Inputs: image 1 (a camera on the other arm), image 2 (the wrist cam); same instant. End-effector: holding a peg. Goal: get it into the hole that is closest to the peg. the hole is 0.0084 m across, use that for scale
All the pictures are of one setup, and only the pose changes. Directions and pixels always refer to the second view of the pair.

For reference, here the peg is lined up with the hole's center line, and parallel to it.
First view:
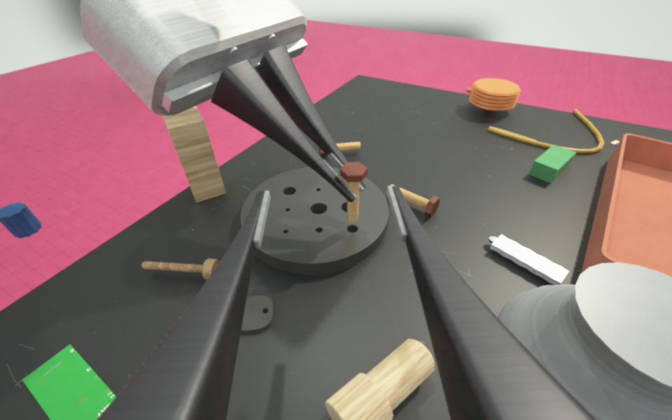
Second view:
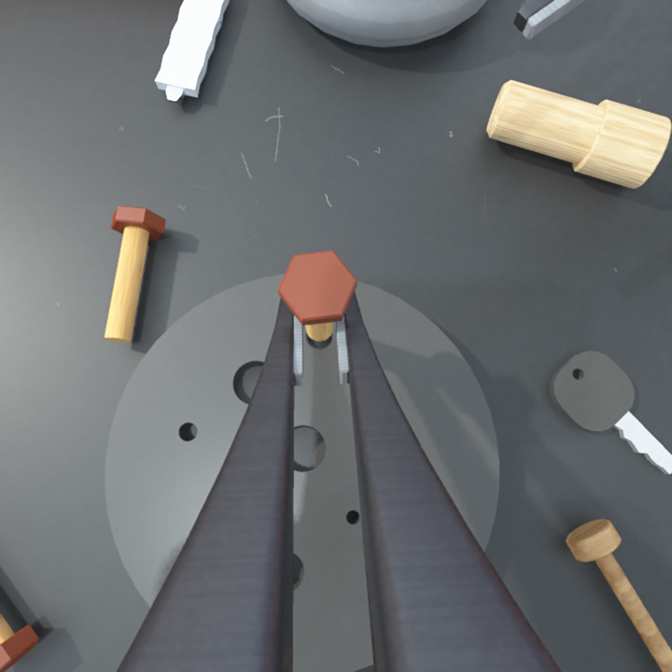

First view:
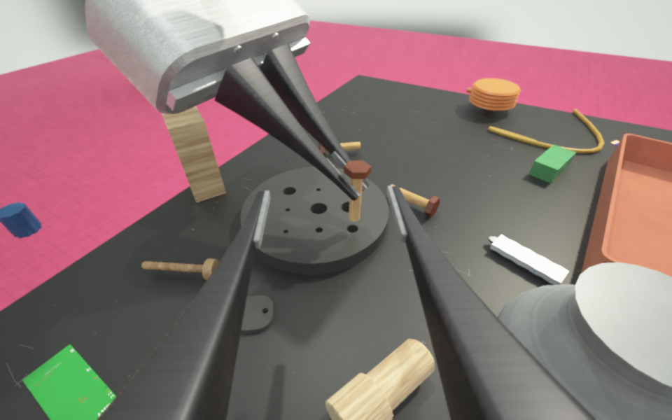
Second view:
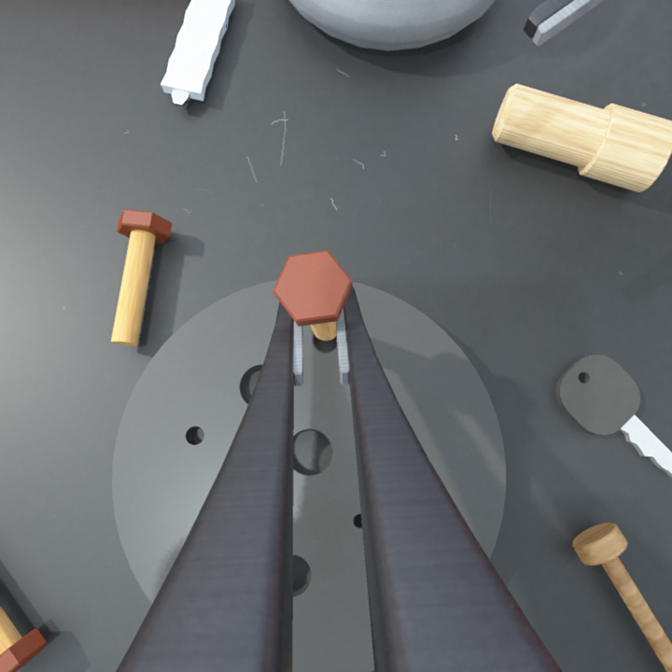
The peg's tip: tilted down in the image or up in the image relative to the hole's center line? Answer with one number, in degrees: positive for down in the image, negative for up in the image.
0
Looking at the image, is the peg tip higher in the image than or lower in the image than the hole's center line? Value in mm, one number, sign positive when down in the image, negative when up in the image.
-1.3
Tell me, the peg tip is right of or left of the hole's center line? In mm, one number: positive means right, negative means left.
-0.1
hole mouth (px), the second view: (326, 339)
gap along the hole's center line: 11.4 mm

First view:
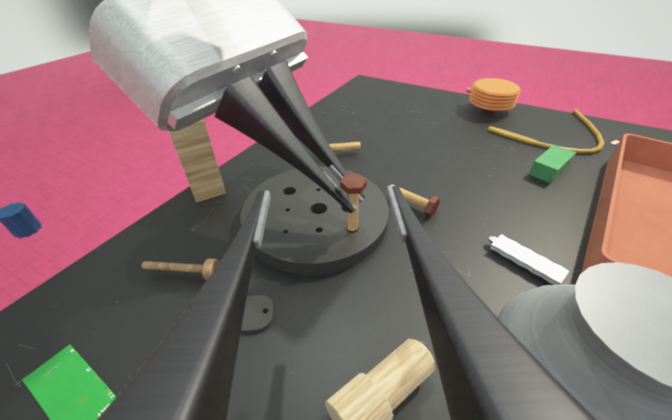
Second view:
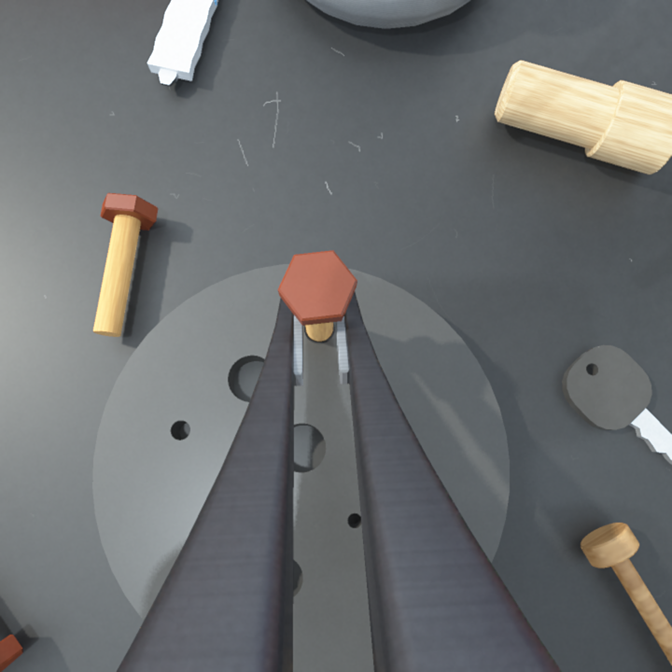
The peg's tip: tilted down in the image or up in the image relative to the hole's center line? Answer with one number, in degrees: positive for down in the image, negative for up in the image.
0
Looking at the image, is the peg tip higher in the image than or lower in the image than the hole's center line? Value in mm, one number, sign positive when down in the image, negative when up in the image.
0.0
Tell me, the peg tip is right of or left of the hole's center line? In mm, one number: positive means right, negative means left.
0.0
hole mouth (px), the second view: (319, 328)
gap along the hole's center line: 1.1 mm

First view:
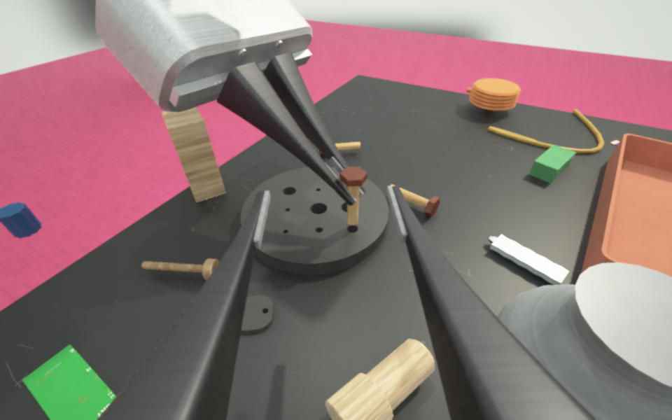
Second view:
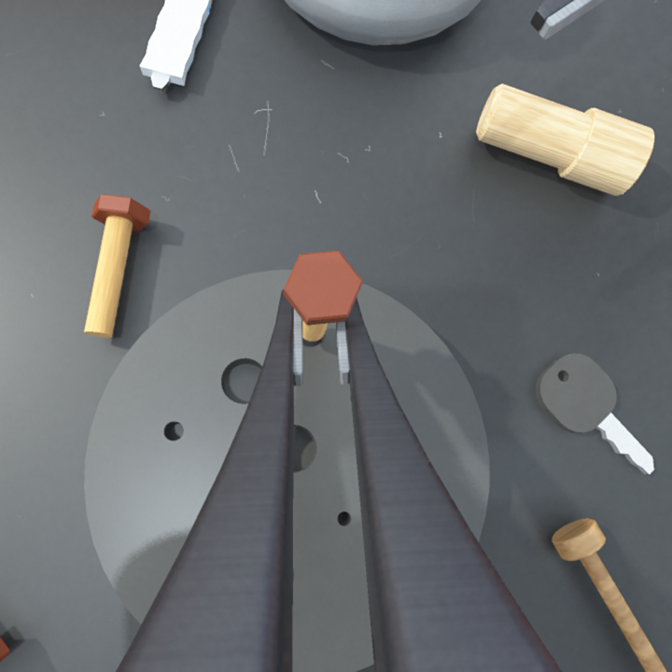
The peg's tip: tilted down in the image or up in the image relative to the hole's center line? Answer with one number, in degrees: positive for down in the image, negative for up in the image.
0
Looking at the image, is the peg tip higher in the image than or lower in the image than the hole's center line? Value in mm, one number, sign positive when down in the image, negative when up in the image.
0.0
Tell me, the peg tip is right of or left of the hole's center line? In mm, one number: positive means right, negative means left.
0.0
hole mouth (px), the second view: (311, 333)
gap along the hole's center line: 7.3 mm
